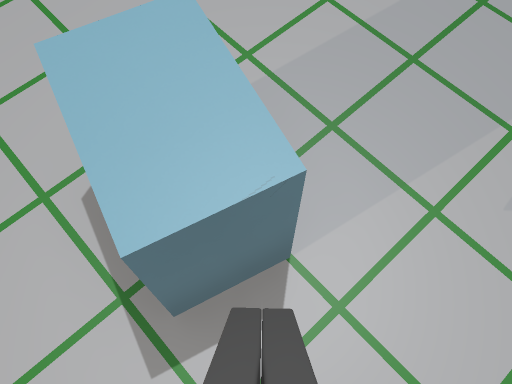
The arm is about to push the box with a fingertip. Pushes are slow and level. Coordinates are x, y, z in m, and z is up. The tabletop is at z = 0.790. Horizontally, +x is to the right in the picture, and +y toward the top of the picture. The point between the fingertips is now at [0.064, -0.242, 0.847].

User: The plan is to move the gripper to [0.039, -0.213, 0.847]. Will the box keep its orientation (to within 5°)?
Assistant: No

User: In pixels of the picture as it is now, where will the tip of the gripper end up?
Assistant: [170, 228]

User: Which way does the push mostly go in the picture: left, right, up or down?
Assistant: up

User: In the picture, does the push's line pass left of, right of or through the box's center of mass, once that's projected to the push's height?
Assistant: Left of it
